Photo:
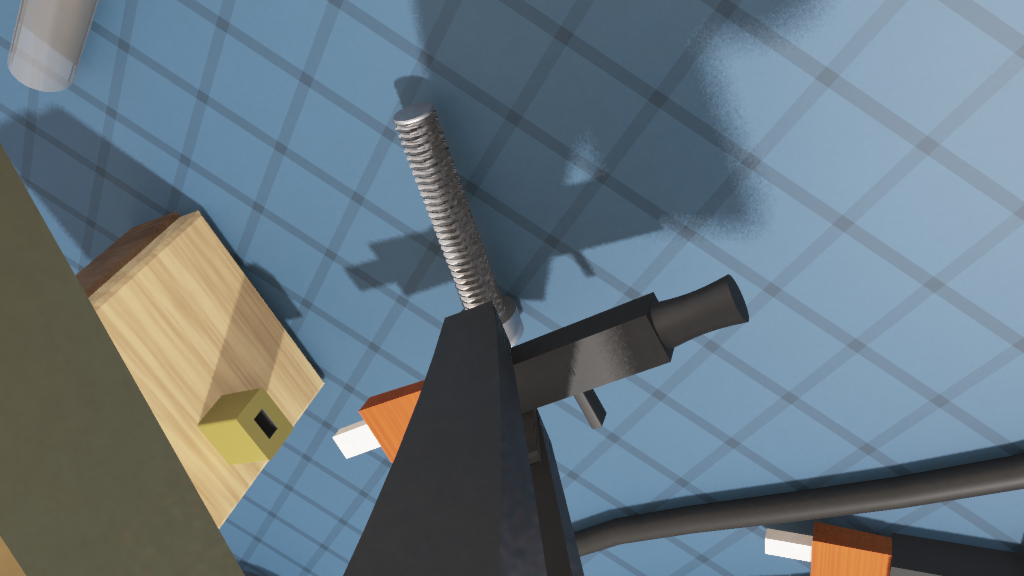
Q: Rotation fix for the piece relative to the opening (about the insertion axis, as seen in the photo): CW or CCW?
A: CCW
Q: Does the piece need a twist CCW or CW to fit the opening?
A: It needs a 10° twist CCW.
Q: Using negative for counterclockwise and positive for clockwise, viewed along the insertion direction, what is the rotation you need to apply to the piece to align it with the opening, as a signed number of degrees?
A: -10°
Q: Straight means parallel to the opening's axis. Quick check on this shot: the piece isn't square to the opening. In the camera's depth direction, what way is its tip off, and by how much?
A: Toward the camera, 5°
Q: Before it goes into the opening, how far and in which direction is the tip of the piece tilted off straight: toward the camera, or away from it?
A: 5° toward the camera
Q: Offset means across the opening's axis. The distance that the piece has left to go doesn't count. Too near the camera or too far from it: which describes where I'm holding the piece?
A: Too near the camera.
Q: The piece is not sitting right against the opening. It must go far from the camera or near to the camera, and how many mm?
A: Far from the camera, by 0.7 mm.
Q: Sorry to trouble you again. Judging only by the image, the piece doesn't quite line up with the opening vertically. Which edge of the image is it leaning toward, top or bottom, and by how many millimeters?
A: Bottom, 4.6 mm
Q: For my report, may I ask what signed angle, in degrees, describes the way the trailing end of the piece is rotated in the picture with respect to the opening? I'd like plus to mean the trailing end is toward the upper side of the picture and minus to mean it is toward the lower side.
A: +10°
